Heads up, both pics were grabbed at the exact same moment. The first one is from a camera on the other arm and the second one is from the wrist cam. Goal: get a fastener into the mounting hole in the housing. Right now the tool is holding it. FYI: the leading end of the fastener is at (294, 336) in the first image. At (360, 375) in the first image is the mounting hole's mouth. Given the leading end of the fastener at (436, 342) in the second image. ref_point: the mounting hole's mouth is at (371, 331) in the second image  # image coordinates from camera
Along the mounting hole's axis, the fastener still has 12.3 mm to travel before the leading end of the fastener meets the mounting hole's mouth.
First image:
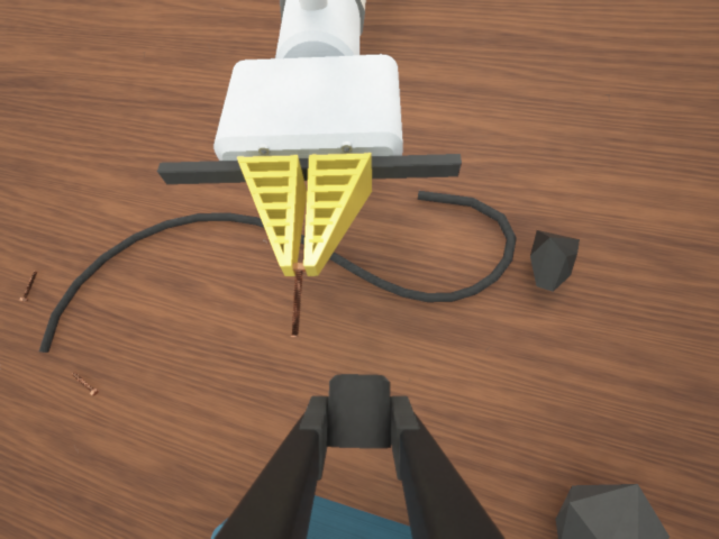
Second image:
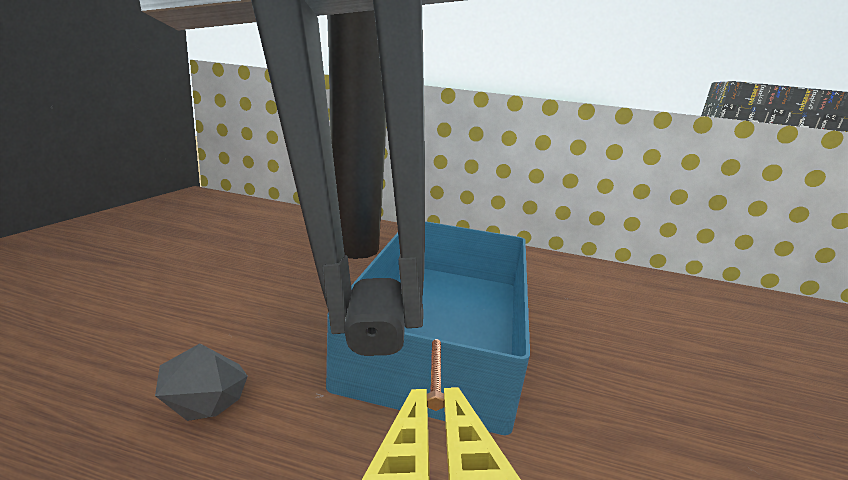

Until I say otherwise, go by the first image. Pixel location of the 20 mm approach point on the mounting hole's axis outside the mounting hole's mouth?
(361, 320)

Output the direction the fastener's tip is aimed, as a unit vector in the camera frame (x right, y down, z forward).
[-0.04, 0.97, -0.22]

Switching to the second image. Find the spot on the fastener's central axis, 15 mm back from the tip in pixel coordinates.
(436, 374)

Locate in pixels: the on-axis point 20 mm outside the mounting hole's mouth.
(364, 377)

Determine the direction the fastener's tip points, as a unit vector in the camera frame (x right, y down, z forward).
[0.04, -0.40, 0.92]

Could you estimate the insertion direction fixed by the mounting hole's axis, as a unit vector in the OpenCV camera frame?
[0.00, -0.53, 0.85]

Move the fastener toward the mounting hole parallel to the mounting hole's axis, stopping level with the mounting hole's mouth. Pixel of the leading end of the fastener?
(435, 316)

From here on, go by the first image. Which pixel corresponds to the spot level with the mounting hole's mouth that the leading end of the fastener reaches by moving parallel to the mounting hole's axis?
(291, 372)

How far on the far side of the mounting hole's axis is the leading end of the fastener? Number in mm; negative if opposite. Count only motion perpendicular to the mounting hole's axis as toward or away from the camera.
-3.4

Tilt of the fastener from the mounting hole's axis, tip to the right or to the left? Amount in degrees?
0°

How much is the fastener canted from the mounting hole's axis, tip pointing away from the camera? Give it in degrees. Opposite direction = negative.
+9

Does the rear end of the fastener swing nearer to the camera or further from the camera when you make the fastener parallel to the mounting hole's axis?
Further

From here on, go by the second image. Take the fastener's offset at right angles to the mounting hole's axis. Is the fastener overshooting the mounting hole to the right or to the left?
right

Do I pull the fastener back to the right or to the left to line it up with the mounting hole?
left
